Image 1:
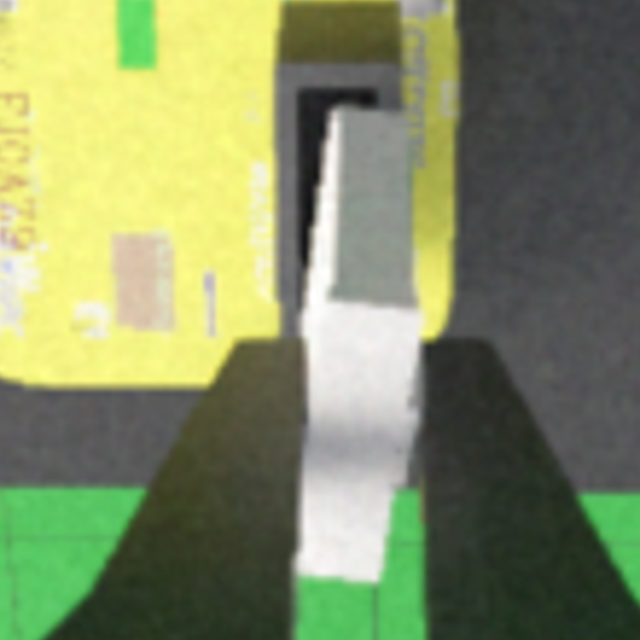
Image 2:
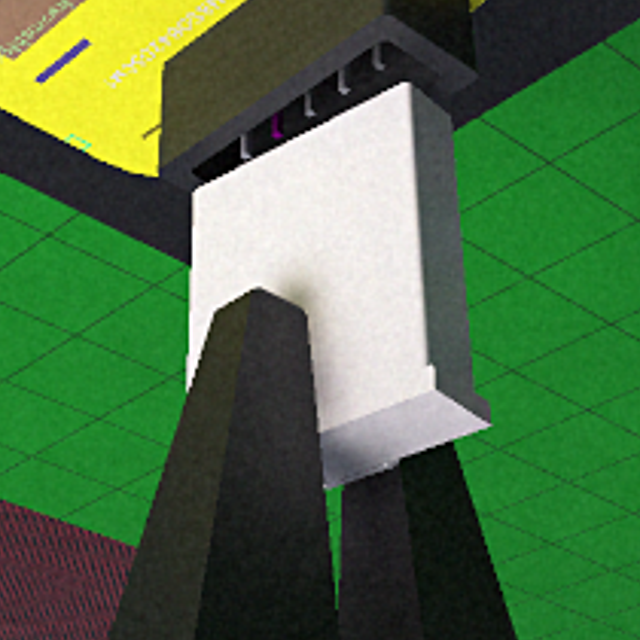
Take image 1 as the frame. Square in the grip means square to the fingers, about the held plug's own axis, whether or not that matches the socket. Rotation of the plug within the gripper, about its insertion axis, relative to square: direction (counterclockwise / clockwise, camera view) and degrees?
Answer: clockwise, 7°
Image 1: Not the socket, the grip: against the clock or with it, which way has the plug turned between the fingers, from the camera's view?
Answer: with
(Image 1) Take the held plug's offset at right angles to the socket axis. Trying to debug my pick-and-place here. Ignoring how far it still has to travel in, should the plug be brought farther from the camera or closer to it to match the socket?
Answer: Closer
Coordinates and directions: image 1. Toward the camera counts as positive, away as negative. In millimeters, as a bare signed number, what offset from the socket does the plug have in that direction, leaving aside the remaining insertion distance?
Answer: -0.8
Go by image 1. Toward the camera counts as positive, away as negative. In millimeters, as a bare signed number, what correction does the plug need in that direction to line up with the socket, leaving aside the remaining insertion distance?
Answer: 0.8
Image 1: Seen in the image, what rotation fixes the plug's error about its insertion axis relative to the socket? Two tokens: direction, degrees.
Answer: anticlockwise 7
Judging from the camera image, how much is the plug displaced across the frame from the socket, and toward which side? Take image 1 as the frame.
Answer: 1.7 mm toward the right
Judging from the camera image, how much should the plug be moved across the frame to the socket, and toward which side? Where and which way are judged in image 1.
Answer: 1.7 mm toward the left
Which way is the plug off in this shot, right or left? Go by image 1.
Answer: It's off to the right.
